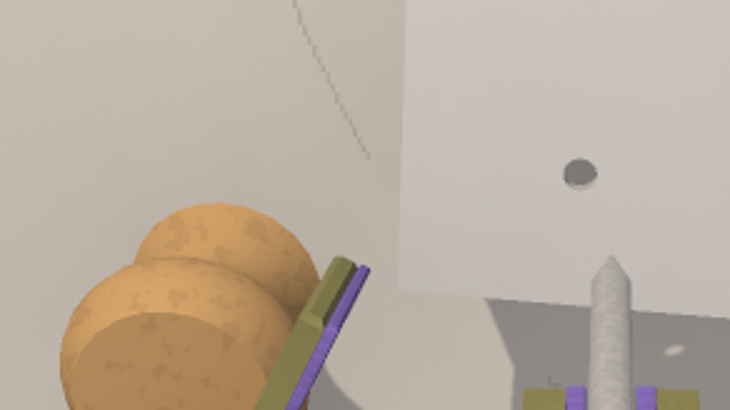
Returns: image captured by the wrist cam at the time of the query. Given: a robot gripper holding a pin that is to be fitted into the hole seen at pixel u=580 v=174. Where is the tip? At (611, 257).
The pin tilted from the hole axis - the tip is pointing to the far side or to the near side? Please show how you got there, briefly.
Tip at (611, 257)
20 mm back along its center line: (610, 360)
If it were straight, that would be at (610, 351)
The difference has a component of 9.8 px to the far side
At about 9.75 px/mm, that's 9.8 / 9.75 = 1.0 mm
Its rear end leans asin(1.0 / 20) = 3° that way, so its tip points to the near side
Answer: Near side

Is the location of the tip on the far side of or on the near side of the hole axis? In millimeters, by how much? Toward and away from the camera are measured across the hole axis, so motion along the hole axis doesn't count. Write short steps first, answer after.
Tip at (611, 257), hole at (580, 174)
Gap along the axis ≈ 42.3 mm
Pushed straight in, it lands at (612, 115)
Its miss has a component of 60.7 px to the near side
Scale that way ≈ 7.53 px/mm
Offset = 60.7 / 7.53 = 8.1 mm
Answer: 8.1 mm to the near side
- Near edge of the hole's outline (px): (580, 158)
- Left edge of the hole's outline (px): (563, 174)
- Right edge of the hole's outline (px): (597, 175)
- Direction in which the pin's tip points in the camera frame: [0.01, -0.53, 0.85]
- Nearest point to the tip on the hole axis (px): (572, 327)
